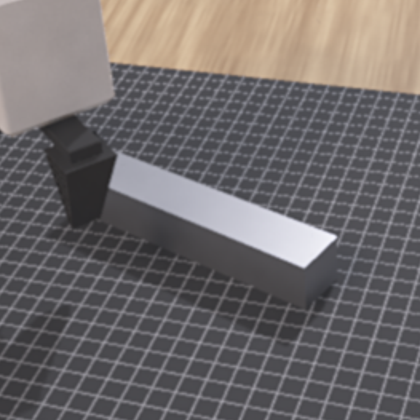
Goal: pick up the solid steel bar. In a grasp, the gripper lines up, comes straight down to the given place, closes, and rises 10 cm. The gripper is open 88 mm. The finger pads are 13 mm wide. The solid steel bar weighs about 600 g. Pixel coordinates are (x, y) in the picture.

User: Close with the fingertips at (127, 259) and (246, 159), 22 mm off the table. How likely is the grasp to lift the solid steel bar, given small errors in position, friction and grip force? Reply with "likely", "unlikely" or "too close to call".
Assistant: too close to call
